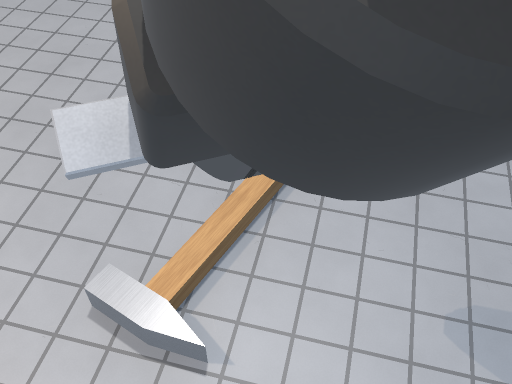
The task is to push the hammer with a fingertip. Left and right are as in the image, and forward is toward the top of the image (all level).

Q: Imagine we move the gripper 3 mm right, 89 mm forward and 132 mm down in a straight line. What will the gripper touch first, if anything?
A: The hammer
